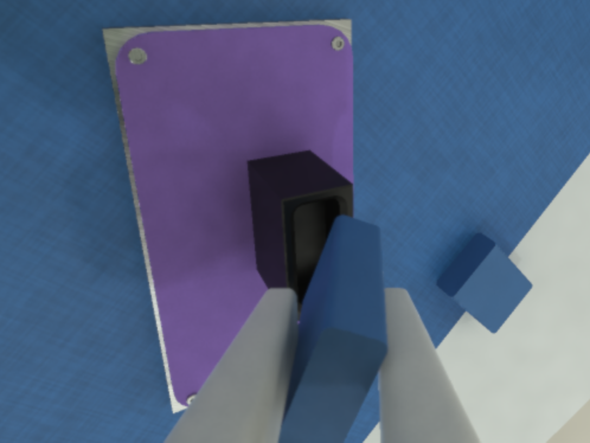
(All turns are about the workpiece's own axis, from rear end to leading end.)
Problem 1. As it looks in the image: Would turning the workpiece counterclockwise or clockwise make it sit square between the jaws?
counterclockwise

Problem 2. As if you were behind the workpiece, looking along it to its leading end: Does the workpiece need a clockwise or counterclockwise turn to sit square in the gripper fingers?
counterclockwise

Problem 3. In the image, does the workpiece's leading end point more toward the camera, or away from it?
away

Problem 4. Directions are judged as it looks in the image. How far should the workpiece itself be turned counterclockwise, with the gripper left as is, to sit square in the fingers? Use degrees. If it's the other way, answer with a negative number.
20
